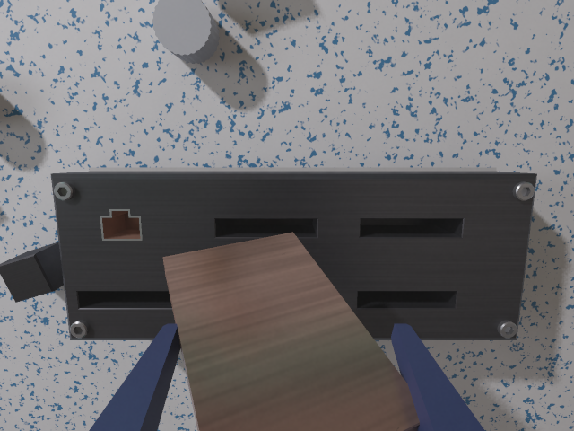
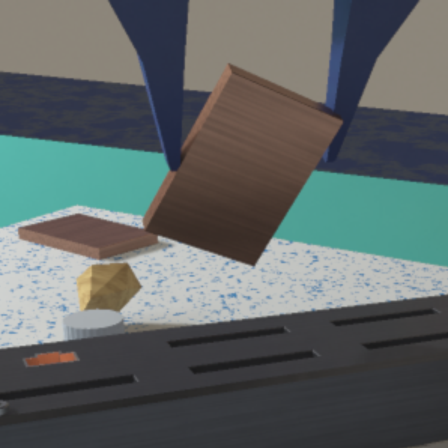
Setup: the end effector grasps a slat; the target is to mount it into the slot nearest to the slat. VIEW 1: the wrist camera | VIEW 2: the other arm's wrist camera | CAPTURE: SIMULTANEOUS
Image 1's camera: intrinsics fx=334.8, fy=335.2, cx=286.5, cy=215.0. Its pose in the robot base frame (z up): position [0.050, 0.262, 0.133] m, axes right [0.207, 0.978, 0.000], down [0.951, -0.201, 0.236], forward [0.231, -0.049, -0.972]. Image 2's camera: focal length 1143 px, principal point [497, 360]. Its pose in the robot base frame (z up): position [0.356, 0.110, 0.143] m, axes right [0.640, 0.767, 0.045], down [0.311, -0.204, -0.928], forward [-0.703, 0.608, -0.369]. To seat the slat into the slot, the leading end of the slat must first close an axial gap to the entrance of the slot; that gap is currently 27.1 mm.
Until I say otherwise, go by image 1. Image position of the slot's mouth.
[266, 228]

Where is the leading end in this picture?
[232, 251]

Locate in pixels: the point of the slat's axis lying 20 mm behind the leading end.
[260, 310]

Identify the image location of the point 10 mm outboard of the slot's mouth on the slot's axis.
[264, 235]

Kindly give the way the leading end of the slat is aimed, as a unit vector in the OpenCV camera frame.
[-0.41, -0.52, 0.75]

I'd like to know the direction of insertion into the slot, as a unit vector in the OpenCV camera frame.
[0.00, -0.17, 0.99]

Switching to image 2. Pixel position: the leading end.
[199, 244]

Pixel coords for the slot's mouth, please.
[229, 336]

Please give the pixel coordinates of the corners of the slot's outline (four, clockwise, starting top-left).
[167, 341], [283, 326], [290, 332], [172, 347]

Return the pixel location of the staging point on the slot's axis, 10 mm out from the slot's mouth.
[227, 302]

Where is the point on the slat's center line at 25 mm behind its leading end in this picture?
[241, 171]

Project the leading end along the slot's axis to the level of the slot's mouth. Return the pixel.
[206, 339]

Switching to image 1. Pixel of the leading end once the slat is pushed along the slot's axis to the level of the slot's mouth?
[245, 228]

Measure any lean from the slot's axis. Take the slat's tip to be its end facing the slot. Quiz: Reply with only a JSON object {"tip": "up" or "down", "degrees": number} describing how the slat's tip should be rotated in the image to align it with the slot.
{"tip": "down", "degrees": 23}

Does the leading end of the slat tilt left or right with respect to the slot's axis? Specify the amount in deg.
24° left

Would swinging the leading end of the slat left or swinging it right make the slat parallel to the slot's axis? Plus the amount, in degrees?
24° right

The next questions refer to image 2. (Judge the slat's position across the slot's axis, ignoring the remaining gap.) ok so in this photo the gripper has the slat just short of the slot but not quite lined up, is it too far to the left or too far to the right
too far to the left

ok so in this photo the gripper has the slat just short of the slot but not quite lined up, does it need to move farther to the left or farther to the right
farther to the right
